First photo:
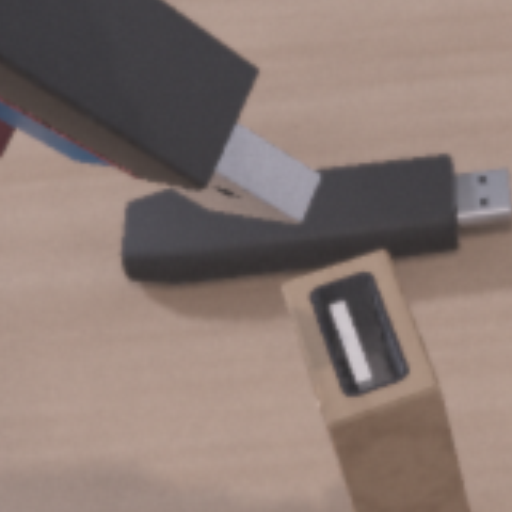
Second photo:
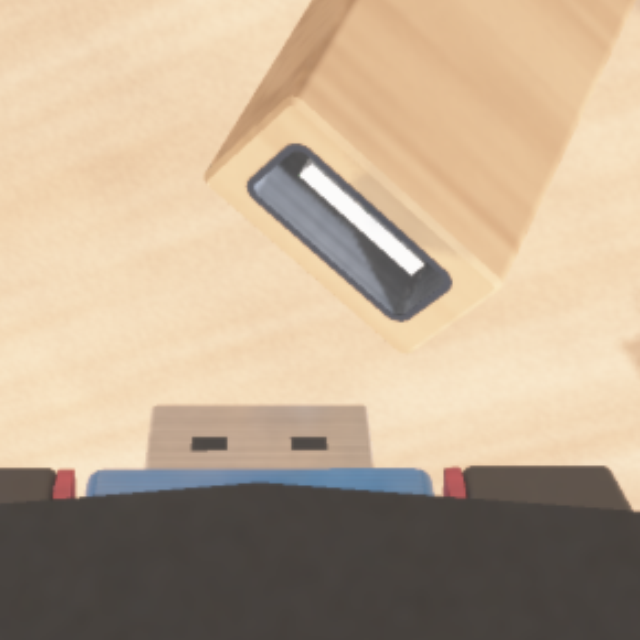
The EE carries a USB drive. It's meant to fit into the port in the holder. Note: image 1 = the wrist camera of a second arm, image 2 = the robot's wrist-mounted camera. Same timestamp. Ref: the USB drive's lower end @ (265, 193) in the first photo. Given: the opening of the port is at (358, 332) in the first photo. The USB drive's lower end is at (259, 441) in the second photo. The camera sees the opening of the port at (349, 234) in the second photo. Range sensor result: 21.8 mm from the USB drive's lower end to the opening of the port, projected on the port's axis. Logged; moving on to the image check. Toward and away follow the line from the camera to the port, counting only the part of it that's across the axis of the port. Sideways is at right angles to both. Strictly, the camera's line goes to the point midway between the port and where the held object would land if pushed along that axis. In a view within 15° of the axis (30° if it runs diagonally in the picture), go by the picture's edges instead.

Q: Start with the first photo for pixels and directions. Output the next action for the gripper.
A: Tilt the USB drive's back end 31 degrees right, pivoting on its leading end. Roll it 41 degrees clockwise, as seen from its back end. Move the USB drive 4.2 mm right. Then guide it straight in.
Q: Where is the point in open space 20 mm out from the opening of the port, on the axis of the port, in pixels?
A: (318, 189)
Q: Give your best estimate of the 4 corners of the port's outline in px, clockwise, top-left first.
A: (312, 292), (367, 273), (405, 374), (349, 394)
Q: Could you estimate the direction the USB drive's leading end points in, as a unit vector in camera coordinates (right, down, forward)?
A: [0.52, 0.45, 0.72]
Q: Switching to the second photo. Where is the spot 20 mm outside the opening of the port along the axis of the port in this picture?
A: (232, 451)
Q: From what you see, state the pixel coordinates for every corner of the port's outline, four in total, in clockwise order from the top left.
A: (250, 188), (298, 146), (448, 281), (398, 318)
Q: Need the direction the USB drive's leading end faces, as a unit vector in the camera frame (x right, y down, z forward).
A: [0.01, -0.49, 0.87]
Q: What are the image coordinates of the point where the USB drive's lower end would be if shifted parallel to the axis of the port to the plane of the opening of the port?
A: (387, 200)
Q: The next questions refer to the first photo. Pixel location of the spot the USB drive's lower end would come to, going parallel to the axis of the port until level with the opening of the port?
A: (314, 349)
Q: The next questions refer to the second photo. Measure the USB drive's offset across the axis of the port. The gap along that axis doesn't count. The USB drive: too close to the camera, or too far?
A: Too close
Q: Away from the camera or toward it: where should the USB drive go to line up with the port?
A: Away from it
